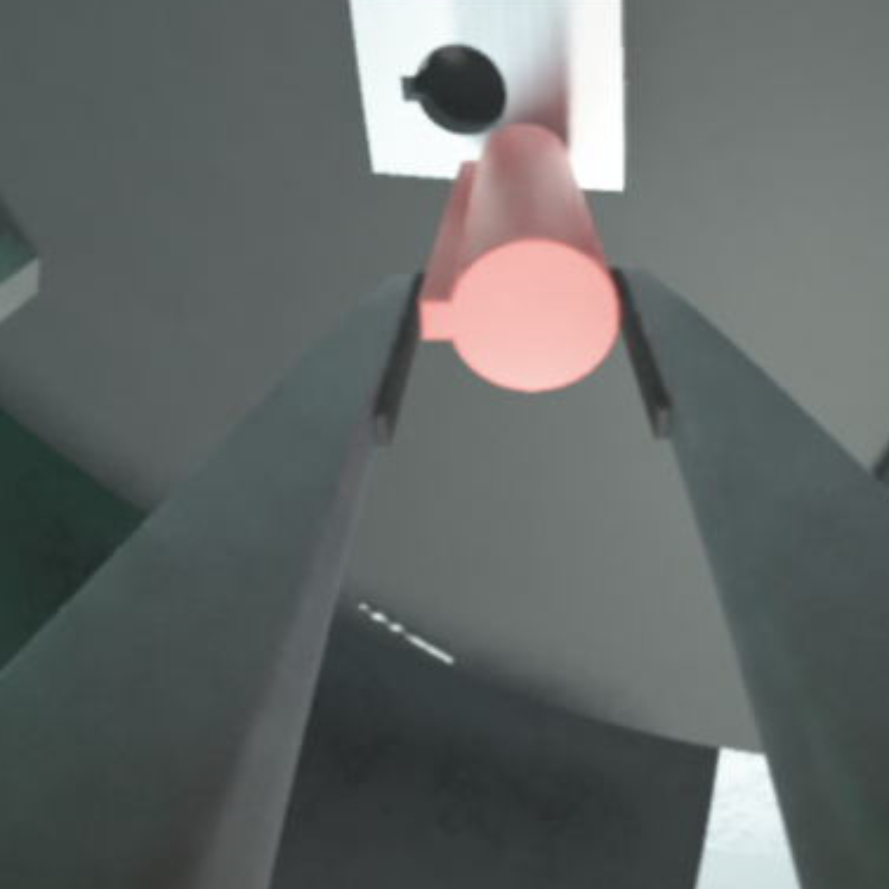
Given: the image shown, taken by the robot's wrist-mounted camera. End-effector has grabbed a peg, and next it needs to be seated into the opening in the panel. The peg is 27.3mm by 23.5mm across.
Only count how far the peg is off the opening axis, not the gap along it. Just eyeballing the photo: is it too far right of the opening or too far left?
It's too far right.
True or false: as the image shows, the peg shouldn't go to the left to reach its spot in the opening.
False
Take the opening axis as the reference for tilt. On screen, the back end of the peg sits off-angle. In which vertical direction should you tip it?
Down
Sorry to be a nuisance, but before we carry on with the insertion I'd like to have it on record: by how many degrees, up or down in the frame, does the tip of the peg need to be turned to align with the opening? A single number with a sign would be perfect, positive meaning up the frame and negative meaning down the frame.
+13°
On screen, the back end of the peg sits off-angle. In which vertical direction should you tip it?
Down
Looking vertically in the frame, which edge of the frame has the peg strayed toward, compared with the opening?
The bottom edge
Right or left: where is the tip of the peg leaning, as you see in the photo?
left
